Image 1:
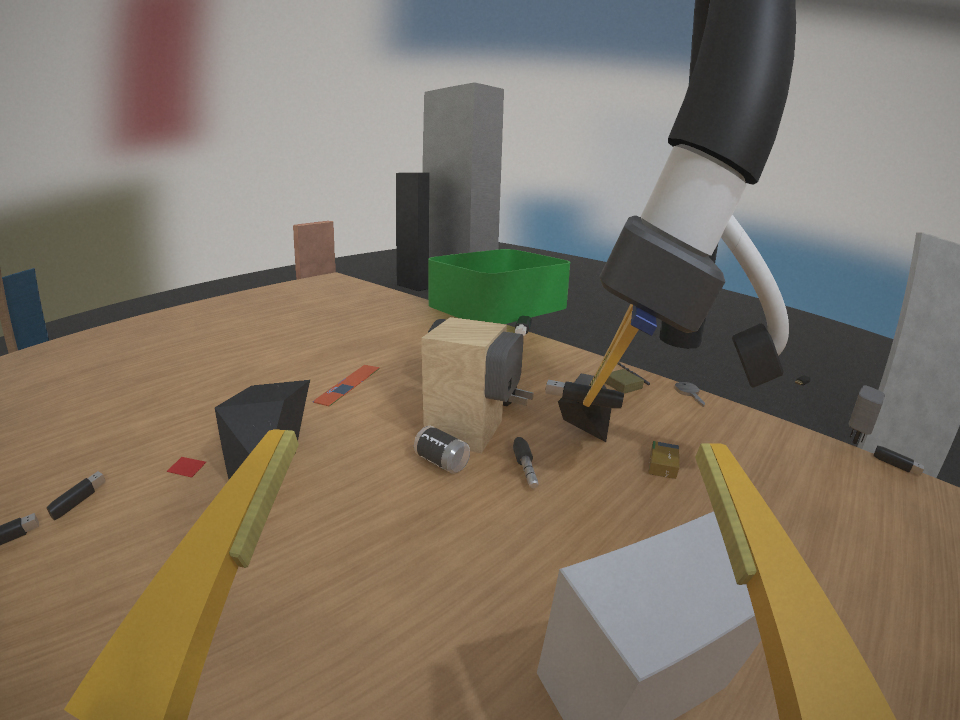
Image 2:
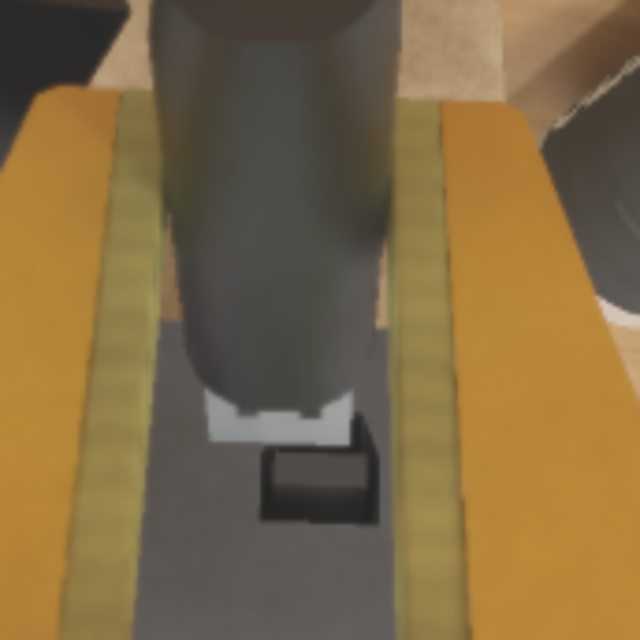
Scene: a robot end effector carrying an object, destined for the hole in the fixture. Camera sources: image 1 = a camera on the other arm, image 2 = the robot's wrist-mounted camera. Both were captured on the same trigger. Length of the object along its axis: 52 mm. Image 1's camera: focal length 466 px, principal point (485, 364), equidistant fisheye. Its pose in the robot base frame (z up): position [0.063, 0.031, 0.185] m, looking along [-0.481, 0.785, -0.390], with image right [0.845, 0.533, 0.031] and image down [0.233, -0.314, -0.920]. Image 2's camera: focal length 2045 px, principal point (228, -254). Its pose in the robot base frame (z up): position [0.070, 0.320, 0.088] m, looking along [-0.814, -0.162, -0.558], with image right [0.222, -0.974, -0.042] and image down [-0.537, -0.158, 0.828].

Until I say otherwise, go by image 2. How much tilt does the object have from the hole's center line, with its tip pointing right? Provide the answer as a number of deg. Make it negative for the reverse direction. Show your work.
Tip at (281, 381)
30 mm back along its center line: (277, 166)
If it were straight, that would be at (284, 185)
The difference has a component of 6.0 px left
At about 21.36 px/mm, that's 6.0 / 21.36 = 0.3 mm
Its rear end leans asin(0.3 / 30) = 1° that way, so its tip points right
Answer: 1
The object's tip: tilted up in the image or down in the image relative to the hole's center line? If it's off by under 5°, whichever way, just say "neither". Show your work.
Tip at (281, 381)
30 mm back along its center line: (277, 166)
If it were straight, that would be at (284, 185)
The difference has a component of 19.2 px up in the image
At about 20.31 px/mm, that's 19.2 / 20.31 = 0.9 mm
Its rear end leans asin(0.9 / 30) = 2° that way, so its tip points down in the image
Answer: neither
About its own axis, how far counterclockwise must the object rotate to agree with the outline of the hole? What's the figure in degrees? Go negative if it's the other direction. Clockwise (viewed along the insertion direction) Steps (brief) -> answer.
Across its tip, its midline runs from (213, 379) to (349, 383)
Matched to the hole, that would run from (213, 379) to (349, 383)
So it's rolled about 0°
Answer: 0
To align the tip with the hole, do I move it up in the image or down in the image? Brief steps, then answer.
Tip at (281, 381), hole at (320, 466)
Gap along the axis ≈ 24.7 mm
Pushed straight in, it lands at (279, 491)
Its miss has a component of 24.6 px down in the image
Scale that way ≈ 14.97 px/mm
Offset = 24.6 / 14.97 = 1.6 mm
Answer: Up
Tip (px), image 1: (546, 386)
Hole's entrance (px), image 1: (509, 384)
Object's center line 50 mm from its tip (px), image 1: (620, 400)
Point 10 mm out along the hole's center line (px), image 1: (524, 387)
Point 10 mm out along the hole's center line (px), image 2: (323, 424)
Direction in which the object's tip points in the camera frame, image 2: [0.03, 0.59, 0.81]
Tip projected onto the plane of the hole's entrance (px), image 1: (511, 380)
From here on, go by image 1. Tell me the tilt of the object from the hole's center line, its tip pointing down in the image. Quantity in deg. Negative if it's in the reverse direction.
-1
